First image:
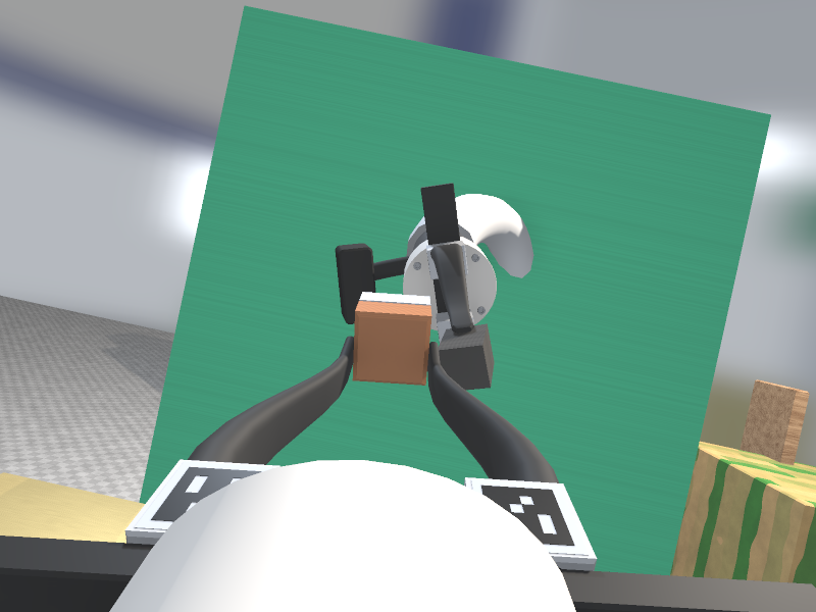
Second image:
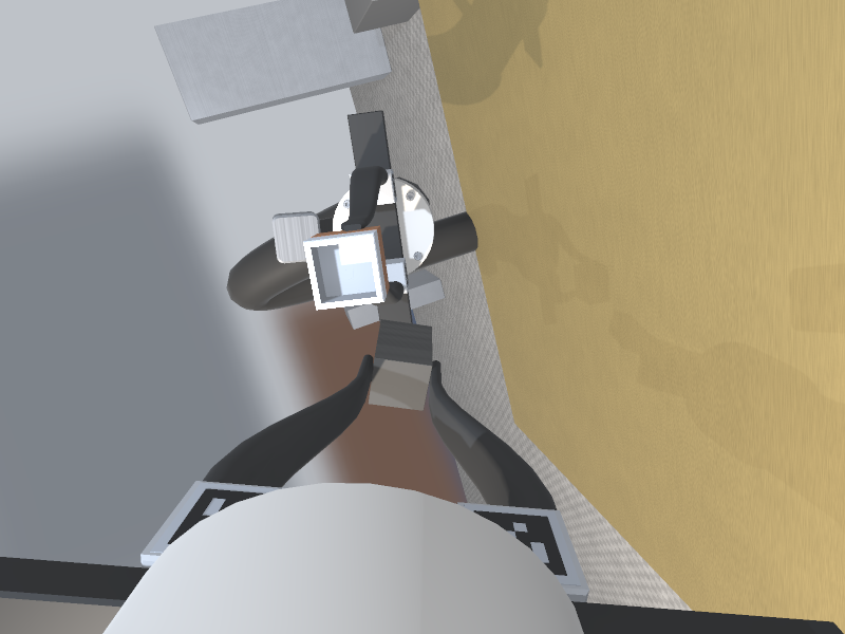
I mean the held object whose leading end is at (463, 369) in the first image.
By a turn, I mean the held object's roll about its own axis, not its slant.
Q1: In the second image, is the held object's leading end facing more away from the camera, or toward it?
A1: away
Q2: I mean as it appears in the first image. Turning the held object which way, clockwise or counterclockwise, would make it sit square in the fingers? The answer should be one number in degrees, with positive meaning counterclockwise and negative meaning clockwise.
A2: -4
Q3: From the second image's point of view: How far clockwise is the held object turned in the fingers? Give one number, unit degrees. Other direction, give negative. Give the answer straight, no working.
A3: 4
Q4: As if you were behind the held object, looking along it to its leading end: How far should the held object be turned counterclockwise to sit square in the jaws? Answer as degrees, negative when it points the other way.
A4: 4
